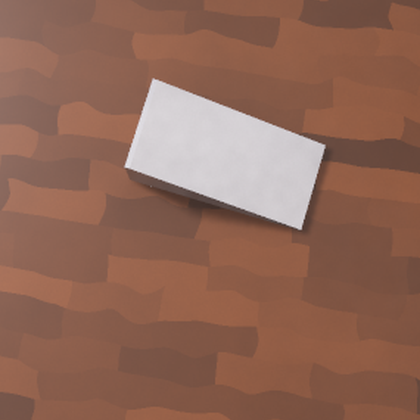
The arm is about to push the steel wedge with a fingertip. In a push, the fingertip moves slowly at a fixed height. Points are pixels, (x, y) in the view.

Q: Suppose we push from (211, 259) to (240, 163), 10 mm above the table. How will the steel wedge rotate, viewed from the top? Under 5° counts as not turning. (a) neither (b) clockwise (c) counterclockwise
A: c
